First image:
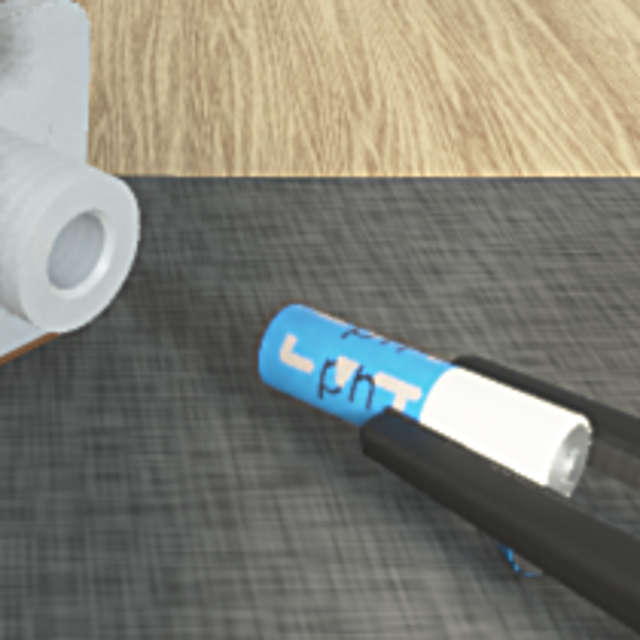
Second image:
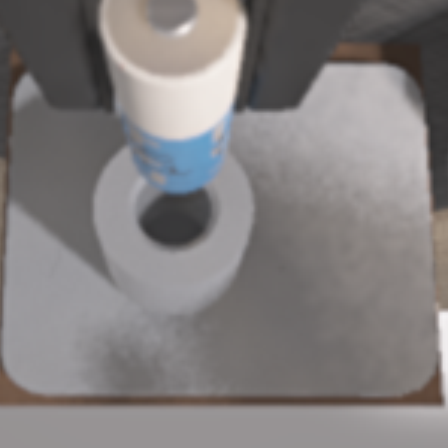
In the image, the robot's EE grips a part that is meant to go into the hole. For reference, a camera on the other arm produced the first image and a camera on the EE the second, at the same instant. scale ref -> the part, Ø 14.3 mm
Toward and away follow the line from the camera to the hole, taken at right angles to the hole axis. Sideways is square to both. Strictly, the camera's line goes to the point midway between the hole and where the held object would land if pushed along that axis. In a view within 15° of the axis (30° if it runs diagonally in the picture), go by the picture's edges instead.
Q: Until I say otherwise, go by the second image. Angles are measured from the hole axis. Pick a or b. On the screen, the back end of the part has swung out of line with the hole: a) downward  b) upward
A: a

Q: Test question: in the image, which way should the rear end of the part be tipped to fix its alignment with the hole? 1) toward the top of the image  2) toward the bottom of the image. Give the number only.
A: 1

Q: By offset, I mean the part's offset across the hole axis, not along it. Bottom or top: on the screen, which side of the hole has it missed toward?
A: bottom

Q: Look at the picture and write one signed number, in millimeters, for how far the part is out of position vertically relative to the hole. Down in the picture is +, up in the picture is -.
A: +3 mm

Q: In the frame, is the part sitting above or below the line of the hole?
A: Below
